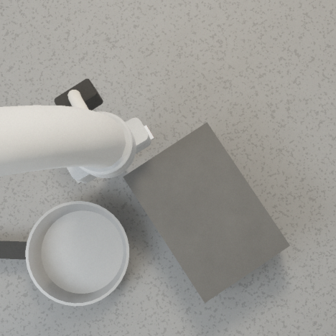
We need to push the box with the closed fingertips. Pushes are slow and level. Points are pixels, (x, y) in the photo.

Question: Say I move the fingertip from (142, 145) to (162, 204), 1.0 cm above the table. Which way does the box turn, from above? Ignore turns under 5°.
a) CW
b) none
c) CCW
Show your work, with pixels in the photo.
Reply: In the photo, it goes mostly down.
The center of mass is at (204, 211).
The push's line passes left of the center of mass.
Pushing down, left of the center of mass, turns it counterclockwise.
Answer: c
